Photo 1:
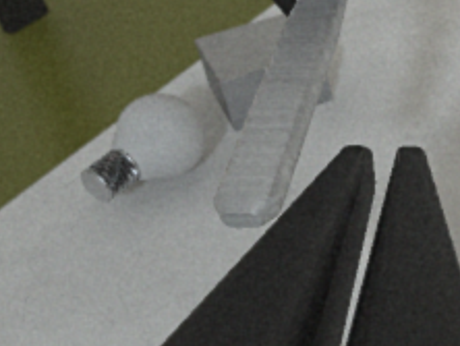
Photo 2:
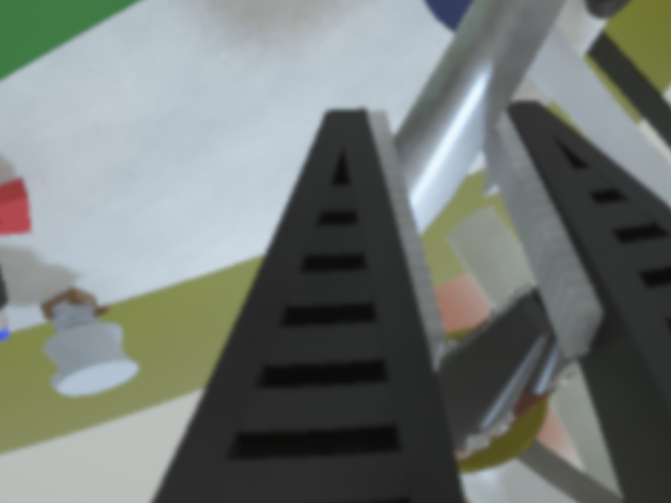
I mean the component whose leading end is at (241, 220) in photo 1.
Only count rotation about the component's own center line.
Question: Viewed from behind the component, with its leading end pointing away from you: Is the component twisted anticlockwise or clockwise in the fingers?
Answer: Anticlockwise

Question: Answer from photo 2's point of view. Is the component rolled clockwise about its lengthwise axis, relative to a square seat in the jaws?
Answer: No

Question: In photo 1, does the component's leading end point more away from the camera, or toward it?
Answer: Toward
